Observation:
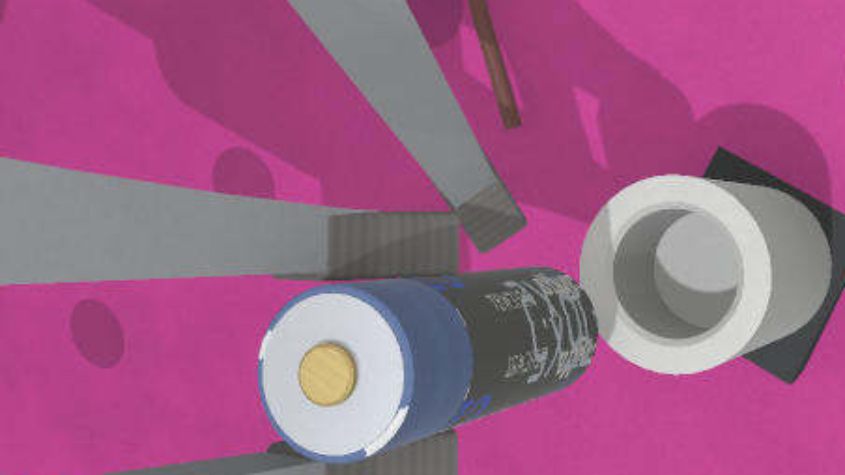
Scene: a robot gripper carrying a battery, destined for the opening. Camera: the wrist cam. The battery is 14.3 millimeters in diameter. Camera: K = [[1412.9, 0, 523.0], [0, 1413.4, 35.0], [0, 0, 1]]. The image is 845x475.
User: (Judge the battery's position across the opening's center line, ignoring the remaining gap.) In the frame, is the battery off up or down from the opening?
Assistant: down
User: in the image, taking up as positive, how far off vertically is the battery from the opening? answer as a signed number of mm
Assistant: -4 mm
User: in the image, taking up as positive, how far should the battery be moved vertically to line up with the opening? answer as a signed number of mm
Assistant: +4 mm
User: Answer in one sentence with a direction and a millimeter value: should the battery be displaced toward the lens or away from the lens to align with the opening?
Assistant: It should be displaced 15 mm toward the lens.
